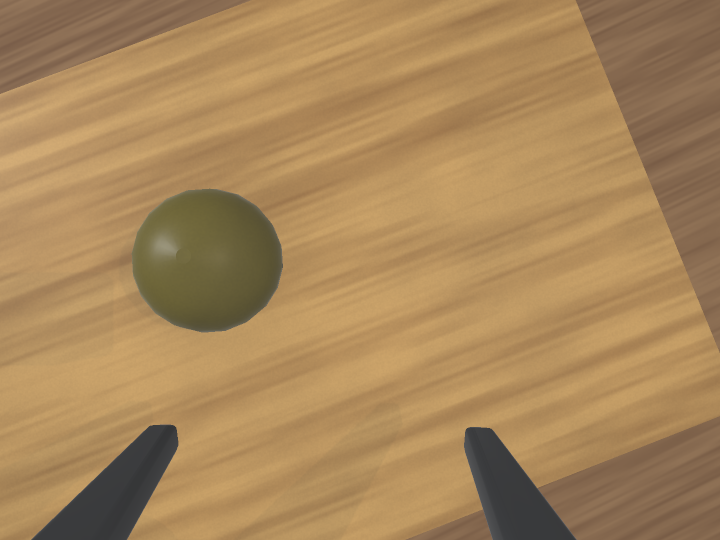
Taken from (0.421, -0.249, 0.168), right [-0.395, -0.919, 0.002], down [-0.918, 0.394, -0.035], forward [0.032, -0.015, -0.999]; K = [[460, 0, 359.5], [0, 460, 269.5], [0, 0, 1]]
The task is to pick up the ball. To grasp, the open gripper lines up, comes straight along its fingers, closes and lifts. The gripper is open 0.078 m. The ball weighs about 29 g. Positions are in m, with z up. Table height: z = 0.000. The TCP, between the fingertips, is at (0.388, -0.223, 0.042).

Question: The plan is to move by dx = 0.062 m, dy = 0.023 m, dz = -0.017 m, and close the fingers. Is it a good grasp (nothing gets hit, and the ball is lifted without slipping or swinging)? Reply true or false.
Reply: true

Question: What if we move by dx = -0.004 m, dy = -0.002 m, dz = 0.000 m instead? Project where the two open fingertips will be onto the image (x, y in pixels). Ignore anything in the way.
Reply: (191, 447) and (478, 449)

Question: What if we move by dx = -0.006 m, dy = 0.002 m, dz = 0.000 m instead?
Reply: (180, 459) and (467, 462)

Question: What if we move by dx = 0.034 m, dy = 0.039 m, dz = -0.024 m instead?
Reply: (53, 362) and (293, 364)
